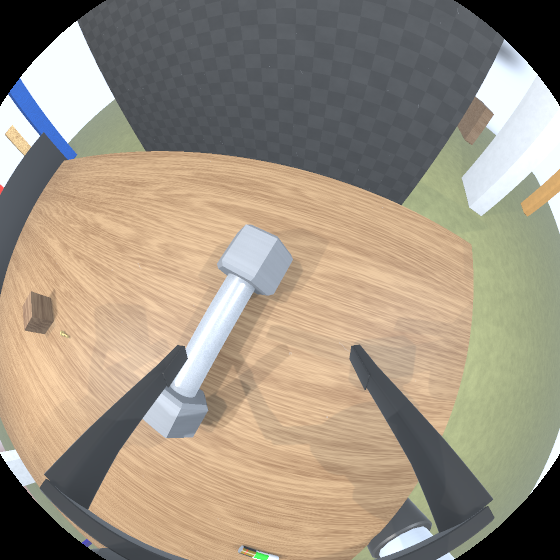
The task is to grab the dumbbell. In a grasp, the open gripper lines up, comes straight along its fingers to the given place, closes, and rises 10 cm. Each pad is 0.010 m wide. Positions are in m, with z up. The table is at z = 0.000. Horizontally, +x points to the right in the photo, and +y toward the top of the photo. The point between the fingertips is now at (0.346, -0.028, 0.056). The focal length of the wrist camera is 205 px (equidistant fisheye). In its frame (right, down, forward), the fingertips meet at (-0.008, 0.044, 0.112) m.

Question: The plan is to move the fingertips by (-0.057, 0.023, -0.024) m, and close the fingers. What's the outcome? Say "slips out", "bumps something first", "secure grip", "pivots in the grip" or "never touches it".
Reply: slips out
